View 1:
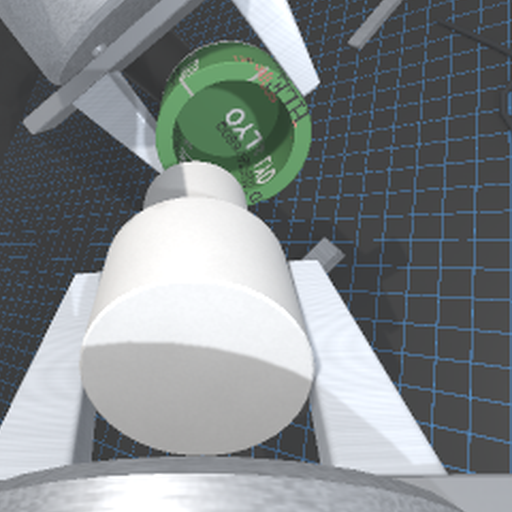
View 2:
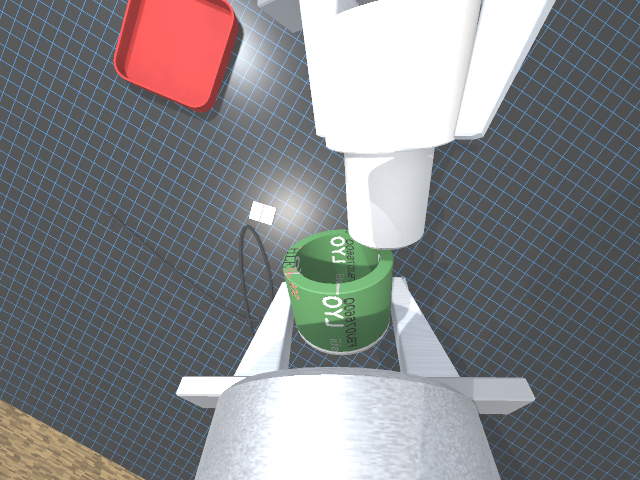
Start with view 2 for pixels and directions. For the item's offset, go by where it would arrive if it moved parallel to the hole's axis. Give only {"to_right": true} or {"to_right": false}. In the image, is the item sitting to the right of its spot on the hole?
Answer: {"to_right": true}
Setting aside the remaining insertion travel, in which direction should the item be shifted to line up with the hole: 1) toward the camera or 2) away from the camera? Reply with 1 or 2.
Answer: 1
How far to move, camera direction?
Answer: 8.9 mm toward the camera.
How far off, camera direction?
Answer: 8.9 mm too far from the camera.
